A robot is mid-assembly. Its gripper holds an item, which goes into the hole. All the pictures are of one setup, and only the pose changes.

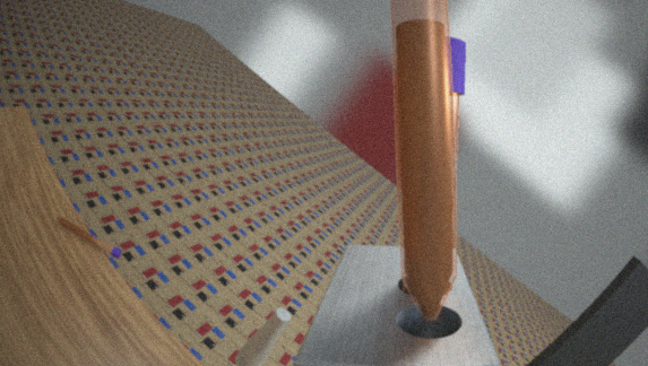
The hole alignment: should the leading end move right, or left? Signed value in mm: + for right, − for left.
0.0
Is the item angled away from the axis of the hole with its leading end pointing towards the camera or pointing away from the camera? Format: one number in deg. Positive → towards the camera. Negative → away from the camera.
+3
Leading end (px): (429, 317)
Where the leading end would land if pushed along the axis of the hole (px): (429, 319)

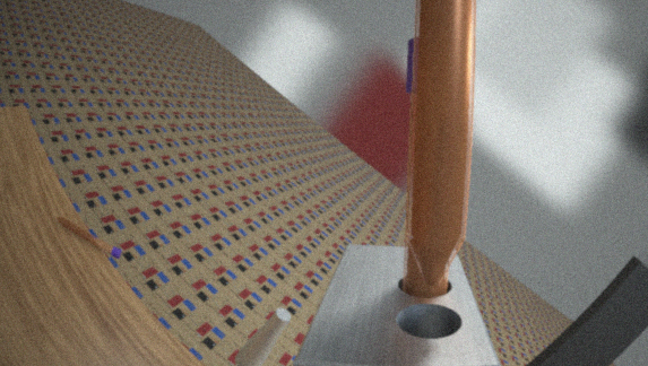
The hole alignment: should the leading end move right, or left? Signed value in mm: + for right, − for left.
0.0
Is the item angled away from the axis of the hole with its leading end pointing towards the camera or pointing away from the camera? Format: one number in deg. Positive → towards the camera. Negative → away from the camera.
0
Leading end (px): (432, 282)
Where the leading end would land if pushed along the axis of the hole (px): (429, 319)

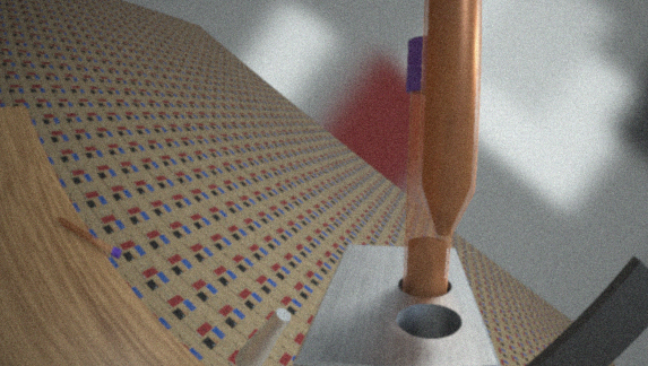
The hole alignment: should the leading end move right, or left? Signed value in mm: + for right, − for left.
-1.2
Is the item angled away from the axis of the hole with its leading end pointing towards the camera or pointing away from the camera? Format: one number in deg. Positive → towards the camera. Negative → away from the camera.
0
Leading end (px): (442, 238)
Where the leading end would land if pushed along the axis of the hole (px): (436, 313)

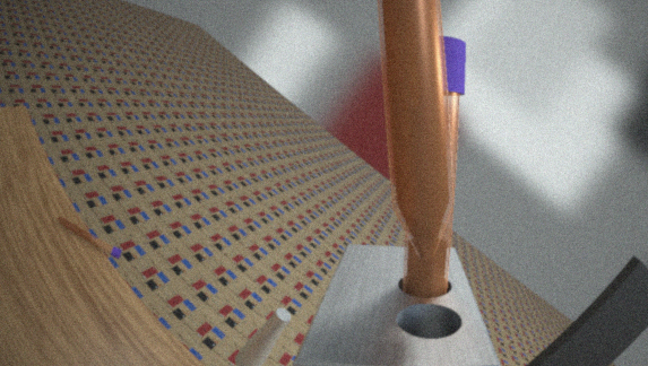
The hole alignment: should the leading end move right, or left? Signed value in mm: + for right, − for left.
+1.3
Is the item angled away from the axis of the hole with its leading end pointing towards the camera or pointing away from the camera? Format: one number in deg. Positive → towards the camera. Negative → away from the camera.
-2
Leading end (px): (426, 256)
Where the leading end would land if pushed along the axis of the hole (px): (421, 321)

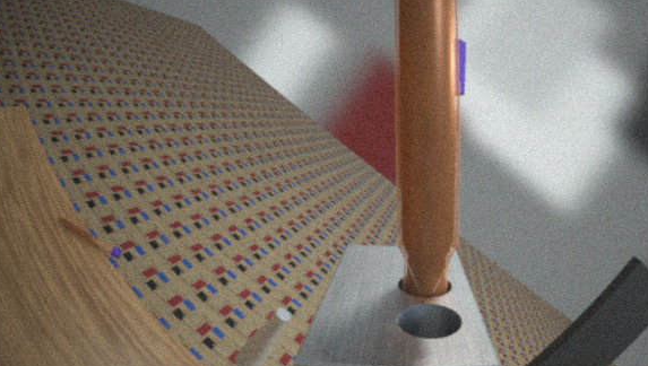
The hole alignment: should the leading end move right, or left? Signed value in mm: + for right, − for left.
+0.8
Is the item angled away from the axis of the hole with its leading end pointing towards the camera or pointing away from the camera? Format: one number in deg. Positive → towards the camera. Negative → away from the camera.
-1
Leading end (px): (427, 290)
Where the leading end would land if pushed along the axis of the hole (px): (424, 323)

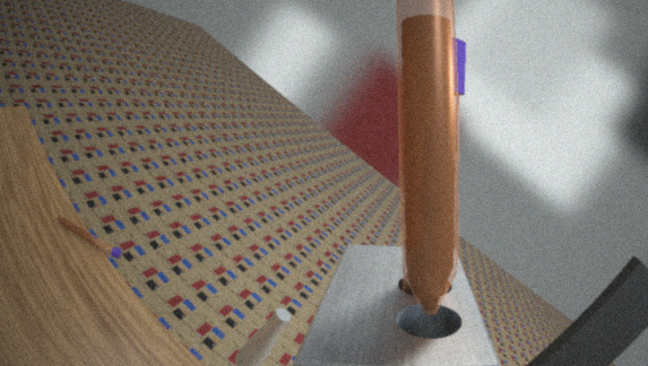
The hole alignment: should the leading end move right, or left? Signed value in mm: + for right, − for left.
+0.1
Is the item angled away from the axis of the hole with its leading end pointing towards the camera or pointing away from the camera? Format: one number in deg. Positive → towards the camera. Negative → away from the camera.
+1
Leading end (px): (429, 311)
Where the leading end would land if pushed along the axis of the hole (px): (429, 315)

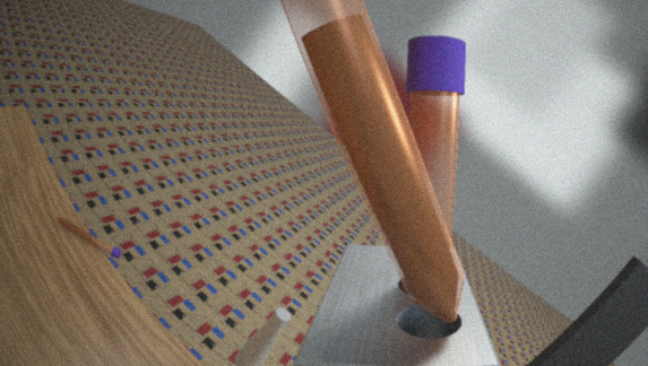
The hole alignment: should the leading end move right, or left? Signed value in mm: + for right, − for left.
-3.8
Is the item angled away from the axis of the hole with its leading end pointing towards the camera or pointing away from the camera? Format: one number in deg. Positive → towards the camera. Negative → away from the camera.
-16
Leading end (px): (450, 317)
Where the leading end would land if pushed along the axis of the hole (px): (449, 320)

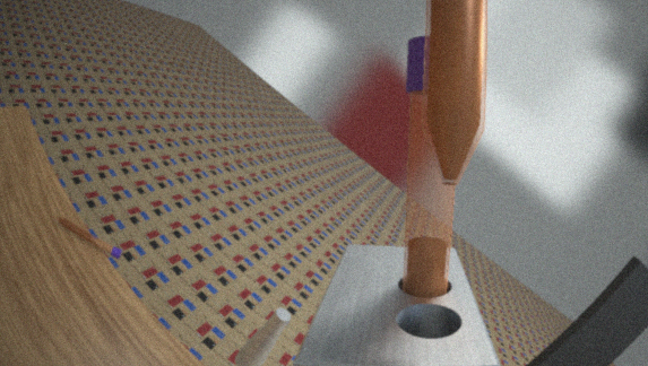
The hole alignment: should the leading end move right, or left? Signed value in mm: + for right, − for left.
-1.8
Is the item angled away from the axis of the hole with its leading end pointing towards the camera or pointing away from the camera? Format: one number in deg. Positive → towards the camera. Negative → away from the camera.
0
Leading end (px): (450, 183)
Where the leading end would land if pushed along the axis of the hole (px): (439, 322)
